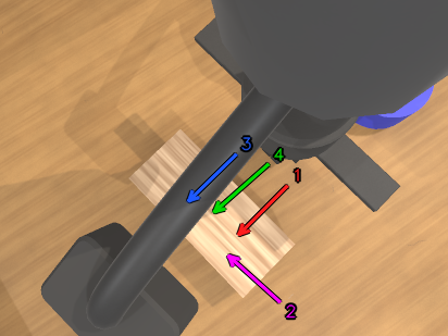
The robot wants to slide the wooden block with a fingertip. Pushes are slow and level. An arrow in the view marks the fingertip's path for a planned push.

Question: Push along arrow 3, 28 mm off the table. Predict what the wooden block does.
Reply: It slides, and turns counterclockwise by about 30° (seen from above).
